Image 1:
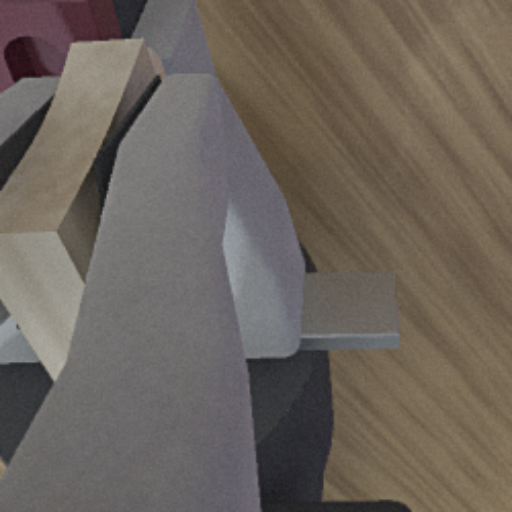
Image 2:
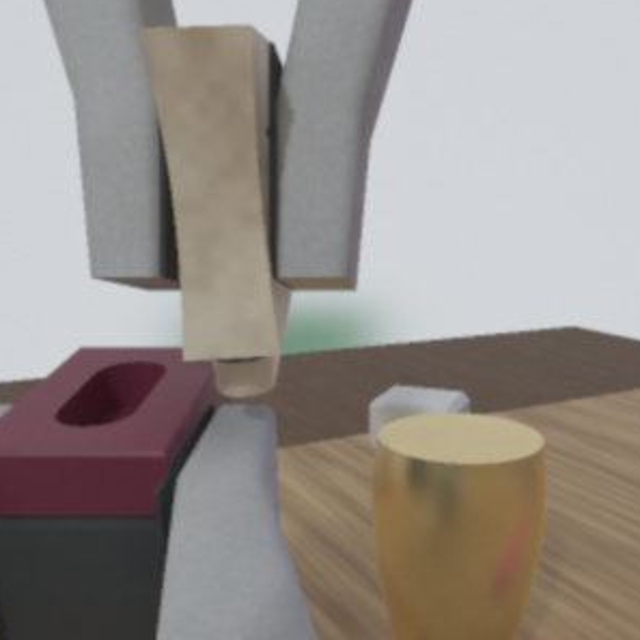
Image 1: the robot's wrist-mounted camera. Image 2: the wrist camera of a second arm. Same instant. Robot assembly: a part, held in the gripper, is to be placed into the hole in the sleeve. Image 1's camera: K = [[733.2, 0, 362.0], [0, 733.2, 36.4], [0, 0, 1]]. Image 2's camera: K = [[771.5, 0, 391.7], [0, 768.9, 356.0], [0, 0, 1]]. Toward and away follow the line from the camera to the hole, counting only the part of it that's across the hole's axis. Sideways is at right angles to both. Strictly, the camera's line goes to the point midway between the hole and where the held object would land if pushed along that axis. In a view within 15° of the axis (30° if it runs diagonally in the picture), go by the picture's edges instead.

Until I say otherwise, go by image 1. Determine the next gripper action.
Tilt the part's rear end 2 deg right, pivoting on its leading end. Turn it 4 deg clockwise, as seen from its rear end. Shift the part 15.4 mm left and 10.2 mm away from the camera. Then slide it straight in.
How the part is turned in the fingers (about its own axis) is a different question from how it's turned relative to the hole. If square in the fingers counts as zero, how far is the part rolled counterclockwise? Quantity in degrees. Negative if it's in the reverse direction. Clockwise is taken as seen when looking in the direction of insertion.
4
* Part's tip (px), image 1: (149, 91)
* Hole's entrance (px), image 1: (46, 90)
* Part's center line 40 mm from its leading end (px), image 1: (64, 303)
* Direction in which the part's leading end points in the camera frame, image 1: [0.03, -0.59, 0.81]
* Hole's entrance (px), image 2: (114, 390)
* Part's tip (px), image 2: (251, 370)
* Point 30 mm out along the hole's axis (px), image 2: (84, 164)
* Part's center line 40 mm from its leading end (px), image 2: (219, 55)
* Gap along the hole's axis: 2.4 mm
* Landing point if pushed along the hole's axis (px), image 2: (252, 387)
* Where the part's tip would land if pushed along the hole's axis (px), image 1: (153, 81)
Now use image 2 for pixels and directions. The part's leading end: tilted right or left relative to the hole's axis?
Right
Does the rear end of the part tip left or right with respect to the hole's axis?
Left
